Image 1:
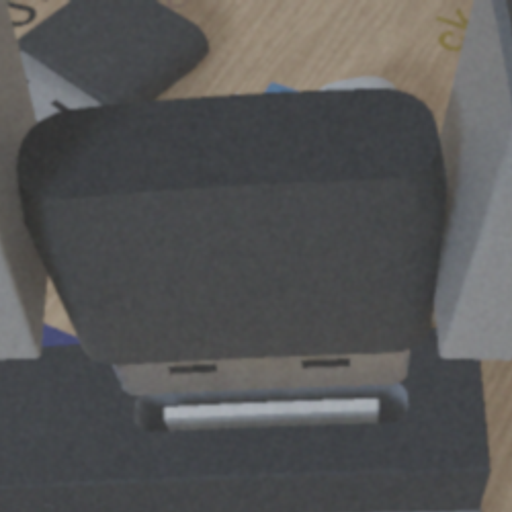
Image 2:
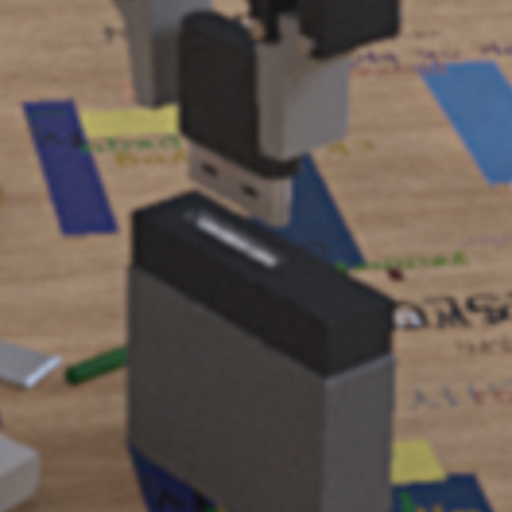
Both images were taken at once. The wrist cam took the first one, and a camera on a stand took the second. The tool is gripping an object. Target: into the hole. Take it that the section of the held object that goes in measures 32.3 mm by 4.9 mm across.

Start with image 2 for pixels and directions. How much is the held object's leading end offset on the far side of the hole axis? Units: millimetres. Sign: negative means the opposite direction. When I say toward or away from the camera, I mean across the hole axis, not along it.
0
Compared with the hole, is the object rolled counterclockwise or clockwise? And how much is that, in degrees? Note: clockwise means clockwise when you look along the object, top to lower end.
0 degrees
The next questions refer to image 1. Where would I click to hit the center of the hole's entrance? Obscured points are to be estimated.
(270, 405)
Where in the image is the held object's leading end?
(263, 370)
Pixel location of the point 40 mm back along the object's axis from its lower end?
(223, 139)
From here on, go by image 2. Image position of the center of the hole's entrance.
(235, 237)
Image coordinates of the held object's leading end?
(237, 200)
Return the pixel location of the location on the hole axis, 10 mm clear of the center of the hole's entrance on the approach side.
(236, 197)
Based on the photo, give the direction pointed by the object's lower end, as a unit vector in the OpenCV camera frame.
[0.01, 0.93, 0.36]
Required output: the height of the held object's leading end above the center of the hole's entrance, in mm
9 mm
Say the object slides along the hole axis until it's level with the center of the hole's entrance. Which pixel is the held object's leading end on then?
(237, 237)
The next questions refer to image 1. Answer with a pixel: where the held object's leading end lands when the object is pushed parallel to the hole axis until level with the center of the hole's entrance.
(269, 406)
